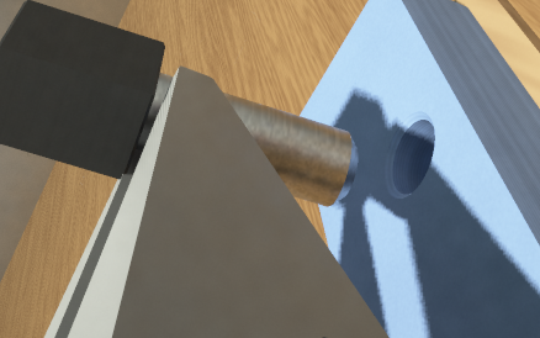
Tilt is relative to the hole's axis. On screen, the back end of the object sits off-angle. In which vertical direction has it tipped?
Down
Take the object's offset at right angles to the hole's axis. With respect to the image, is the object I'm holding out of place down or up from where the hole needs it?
down
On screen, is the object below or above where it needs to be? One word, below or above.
below
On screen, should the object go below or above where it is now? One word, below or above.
above
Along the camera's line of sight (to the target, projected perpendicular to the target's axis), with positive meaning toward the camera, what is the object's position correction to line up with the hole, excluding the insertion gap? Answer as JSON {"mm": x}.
{"mm": -12.1}
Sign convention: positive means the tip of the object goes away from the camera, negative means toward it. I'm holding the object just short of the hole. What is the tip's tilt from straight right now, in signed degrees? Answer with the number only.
-8
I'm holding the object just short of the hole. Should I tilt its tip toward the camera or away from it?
Away from the camera.
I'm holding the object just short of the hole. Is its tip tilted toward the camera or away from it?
Toward the camera.
